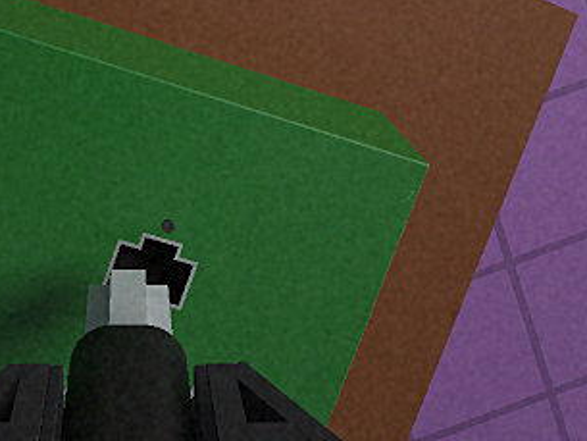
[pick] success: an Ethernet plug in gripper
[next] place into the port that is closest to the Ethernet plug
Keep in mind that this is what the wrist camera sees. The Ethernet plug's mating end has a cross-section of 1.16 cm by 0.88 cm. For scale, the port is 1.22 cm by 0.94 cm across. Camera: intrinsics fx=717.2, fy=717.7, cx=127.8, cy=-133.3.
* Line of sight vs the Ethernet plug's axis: 31°
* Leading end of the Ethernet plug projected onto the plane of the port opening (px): (125,274)

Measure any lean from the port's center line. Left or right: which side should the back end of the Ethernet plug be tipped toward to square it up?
Right

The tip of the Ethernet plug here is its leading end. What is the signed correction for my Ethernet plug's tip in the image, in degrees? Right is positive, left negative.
-2°
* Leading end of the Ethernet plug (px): (128,306)
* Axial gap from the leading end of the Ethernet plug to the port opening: 7.1 mm

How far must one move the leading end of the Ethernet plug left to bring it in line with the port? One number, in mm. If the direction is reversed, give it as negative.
-3.8

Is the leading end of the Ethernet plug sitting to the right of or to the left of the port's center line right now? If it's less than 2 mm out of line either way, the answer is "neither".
Left
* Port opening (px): (149,274)

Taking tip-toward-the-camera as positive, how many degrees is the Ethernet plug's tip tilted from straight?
-6 degrees

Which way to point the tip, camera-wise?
Toward the camera.
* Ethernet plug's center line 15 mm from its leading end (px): (128,378)
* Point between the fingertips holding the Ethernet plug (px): (128,411)

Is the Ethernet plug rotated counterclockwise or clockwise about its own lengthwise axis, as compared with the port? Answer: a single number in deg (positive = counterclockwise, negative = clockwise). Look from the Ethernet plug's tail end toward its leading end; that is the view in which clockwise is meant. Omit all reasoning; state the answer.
19

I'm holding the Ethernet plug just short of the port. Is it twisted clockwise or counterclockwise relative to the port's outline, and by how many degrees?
Counterclockwise, 19 degrees.

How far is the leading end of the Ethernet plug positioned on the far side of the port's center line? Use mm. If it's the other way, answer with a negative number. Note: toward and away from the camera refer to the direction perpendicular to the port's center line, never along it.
-0.5
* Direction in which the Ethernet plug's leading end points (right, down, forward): [0.00, 0.00, 1.00]
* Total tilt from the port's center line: 6°
